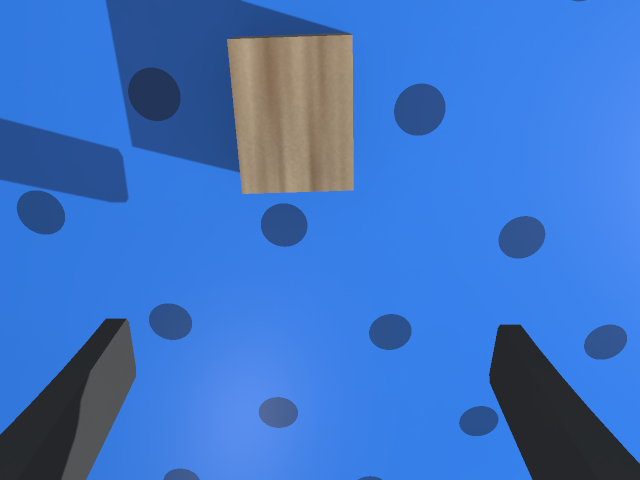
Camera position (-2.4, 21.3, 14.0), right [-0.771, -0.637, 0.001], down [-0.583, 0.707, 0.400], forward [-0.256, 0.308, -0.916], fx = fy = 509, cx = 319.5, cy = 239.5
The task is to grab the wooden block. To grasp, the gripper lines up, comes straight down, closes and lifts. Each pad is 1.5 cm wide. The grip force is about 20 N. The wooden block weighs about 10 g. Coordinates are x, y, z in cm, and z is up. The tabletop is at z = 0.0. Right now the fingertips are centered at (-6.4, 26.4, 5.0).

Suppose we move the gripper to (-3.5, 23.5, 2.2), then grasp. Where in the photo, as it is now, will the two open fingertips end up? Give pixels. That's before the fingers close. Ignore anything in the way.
(131, 127) and (464, 133)

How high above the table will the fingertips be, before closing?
2.2 cm

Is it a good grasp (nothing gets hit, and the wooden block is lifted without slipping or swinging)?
No.
